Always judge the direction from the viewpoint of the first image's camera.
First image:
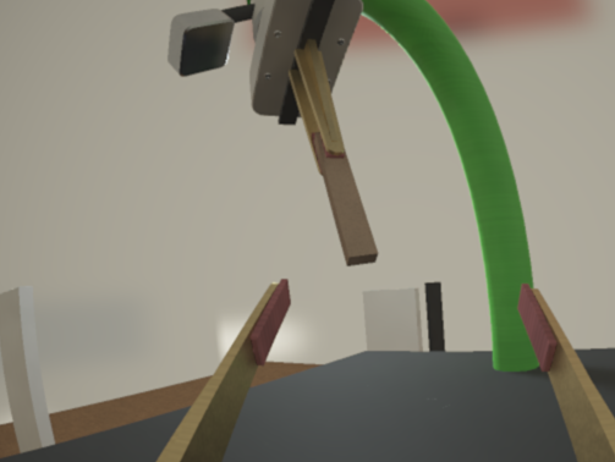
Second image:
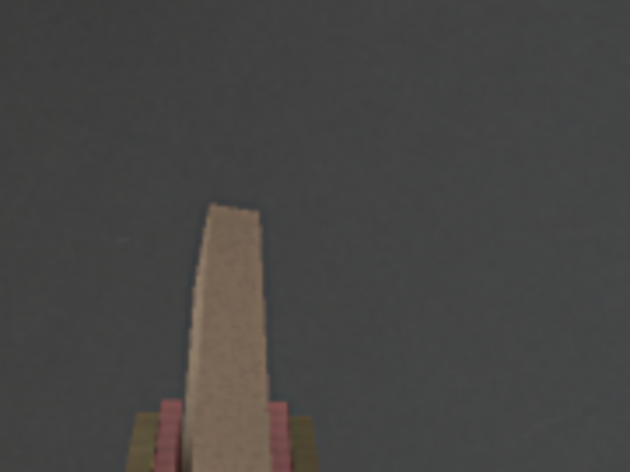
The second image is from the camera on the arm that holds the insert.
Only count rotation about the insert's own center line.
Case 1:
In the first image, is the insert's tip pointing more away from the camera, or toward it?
Toward
